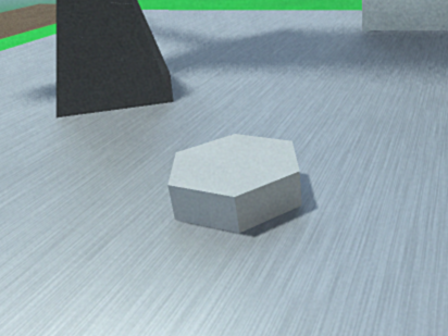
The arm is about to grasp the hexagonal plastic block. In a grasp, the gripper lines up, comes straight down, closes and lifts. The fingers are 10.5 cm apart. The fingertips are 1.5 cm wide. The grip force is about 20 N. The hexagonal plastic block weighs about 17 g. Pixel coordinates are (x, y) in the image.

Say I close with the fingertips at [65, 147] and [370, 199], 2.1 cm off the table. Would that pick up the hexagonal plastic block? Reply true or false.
false
